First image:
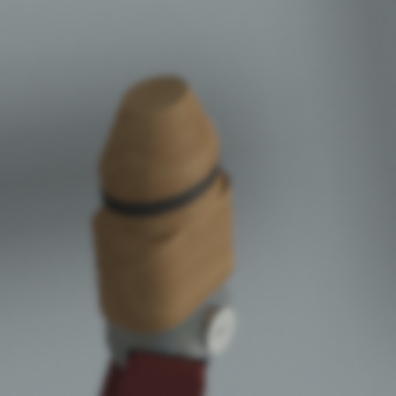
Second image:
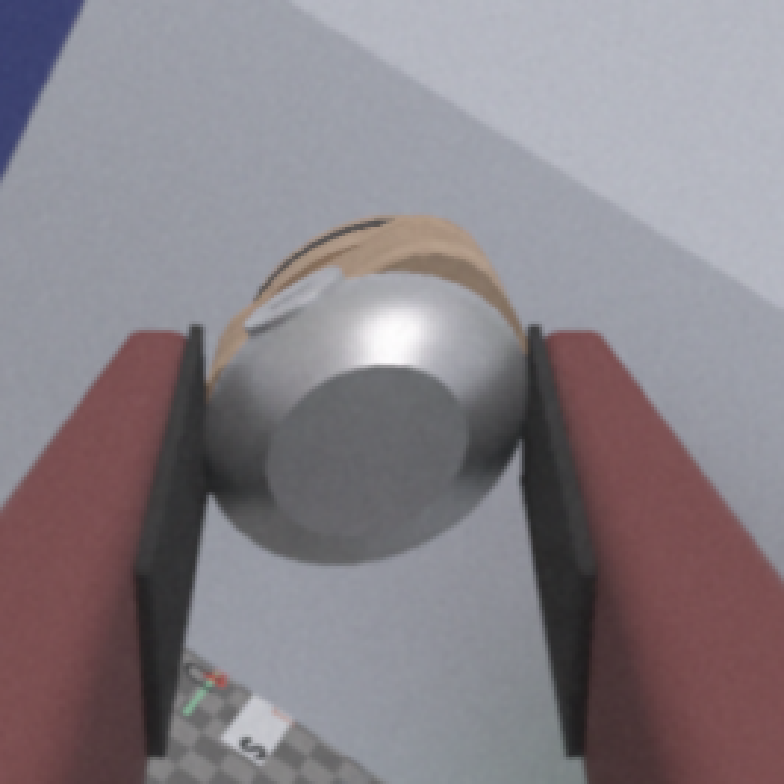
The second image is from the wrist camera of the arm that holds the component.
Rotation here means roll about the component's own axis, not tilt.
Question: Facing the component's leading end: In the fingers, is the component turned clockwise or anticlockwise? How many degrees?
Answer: Clockwise, 31 degrees
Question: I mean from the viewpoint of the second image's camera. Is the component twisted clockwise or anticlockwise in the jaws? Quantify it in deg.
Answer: Anticlockwise, 31 degrees
